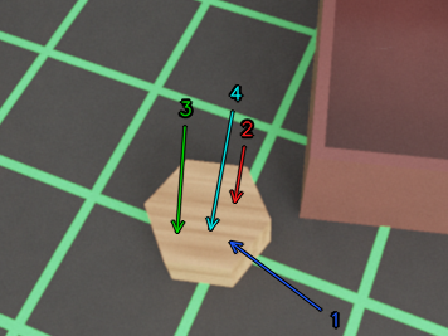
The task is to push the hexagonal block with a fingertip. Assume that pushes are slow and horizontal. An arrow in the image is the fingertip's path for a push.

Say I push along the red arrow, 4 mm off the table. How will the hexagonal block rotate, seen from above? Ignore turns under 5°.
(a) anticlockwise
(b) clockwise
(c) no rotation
b

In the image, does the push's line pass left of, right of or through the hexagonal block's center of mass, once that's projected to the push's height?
Right of it

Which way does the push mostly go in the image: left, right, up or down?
down

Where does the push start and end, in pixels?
From (244, 146) to (234, 201)
